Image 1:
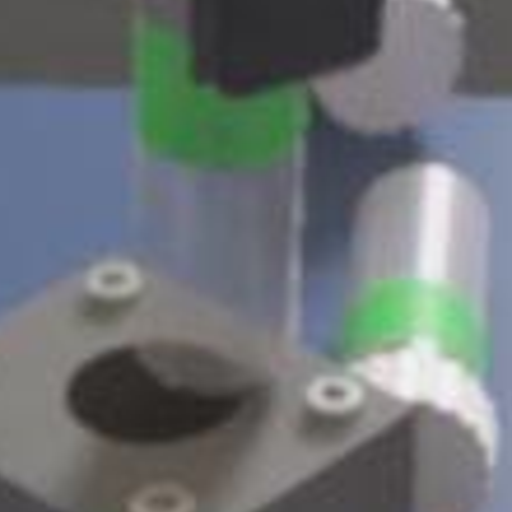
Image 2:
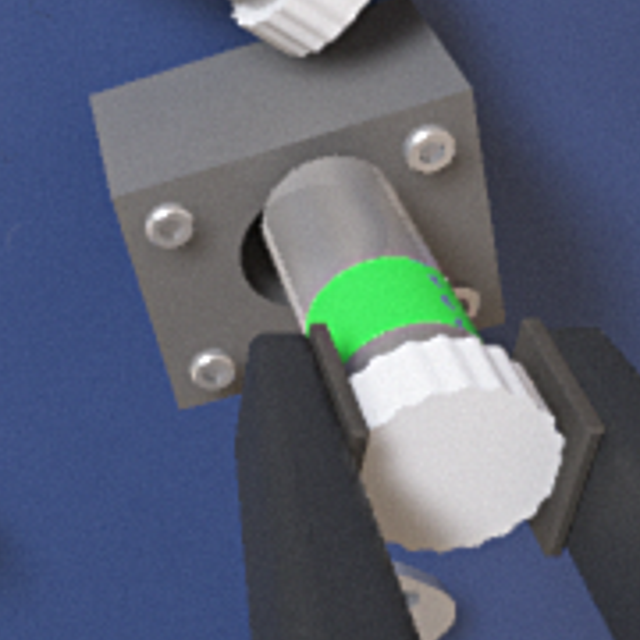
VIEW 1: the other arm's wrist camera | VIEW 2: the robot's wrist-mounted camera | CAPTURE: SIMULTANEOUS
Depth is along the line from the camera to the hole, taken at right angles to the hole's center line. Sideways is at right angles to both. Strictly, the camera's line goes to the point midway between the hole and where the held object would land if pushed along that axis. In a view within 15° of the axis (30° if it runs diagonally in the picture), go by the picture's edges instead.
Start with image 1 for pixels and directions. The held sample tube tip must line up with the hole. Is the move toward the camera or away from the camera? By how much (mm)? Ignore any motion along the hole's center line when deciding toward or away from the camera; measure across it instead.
2.6 mm toward
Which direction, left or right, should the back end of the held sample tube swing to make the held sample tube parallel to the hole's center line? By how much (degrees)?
2 deg left
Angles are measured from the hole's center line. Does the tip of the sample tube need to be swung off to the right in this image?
Yes.
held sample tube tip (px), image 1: (215, 354)
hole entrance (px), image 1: (154, 391)
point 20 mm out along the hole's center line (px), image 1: (146, 201)
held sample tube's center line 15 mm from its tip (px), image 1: (217, 211)
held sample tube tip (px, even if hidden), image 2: (326, 210)
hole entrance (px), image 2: (313, 248)
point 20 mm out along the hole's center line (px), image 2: (354, 349)
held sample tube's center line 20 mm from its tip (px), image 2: (371, 303)
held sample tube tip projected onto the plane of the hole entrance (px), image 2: (322, 201)
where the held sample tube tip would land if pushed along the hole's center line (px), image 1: (215, 372)
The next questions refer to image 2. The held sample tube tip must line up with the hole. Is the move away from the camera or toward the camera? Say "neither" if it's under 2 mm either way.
away
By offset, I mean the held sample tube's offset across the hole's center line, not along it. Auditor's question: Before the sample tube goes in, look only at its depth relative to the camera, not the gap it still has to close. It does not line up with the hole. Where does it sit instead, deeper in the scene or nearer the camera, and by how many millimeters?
Nearer the camera, 5.7 mm
